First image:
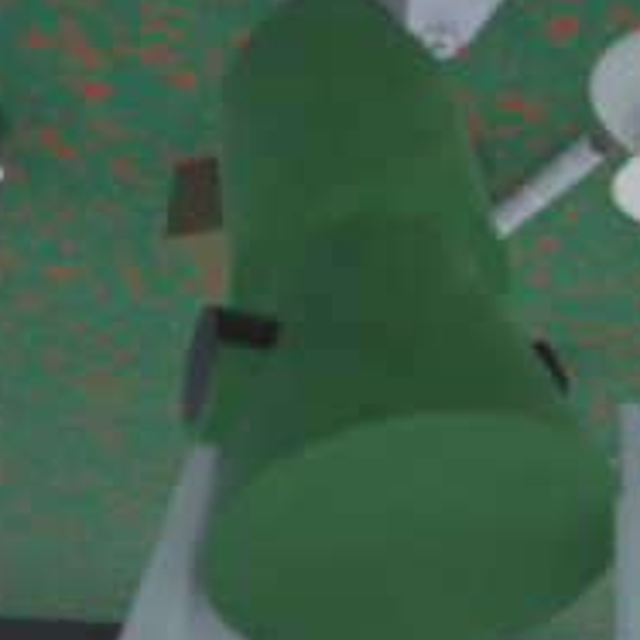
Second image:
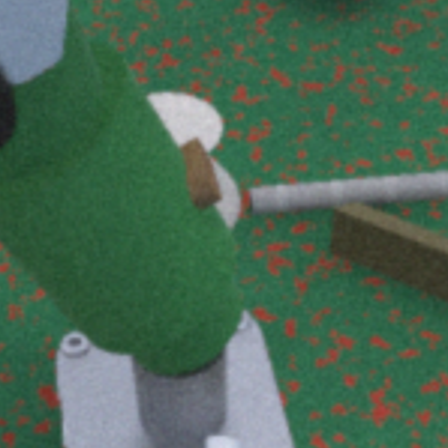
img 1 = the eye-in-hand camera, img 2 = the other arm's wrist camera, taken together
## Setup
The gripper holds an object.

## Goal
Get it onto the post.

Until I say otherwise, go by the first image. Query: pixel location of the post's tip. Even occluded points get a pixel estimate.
(340, 35)

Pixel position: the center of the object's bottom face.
(330, 69)

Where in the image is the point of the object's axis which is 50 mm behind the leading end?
(369, 266)

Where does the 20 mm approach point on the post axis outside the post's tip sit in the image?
(329, 138)

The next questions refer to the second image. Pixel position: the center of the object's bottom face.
(187, 323)

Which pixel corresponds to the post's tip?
(177, 340)

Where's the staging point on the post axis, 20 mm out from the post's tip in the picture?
(172, 272)

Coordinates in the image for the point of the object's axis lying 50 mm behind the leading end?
(55, 150)

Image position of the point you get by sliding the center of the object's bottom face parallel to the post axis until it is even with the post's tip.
(188, 340)

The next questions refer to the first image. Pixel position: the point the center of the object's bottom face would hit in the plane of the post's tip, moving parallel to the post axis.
(332, 42)

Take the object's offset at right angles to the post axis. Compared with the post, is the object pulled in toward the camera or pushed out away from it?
Pushed out

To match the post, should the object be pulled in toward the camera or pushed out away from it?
Pulled in

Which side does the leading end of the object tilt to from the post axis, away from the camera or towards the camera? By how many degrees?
away, 22.6°

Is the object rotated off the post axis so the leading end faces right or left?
left

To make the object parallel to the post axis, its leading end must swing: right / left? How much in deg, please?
right, 8.6°

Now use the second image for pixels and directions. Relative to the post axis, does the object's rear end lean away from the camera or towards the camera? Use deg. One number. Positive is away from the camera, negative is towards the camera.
-0.5
